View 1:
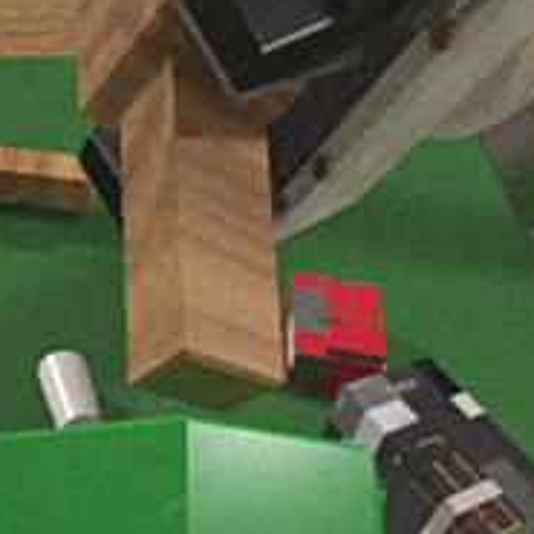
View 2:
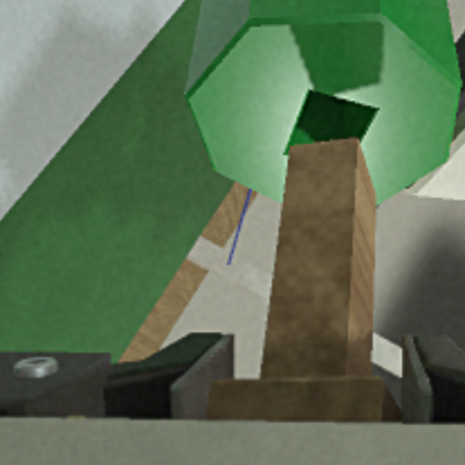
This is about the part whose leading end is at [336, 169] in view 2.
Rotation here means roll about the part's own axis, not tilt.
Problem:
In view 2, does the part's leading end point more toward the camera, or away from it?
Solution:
Away
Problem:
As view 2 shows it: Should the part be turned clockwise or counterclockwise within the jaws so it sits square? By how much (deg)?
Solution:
Clockwise, 13°
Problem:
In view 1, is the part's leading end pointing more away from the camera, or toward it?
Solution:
Toward
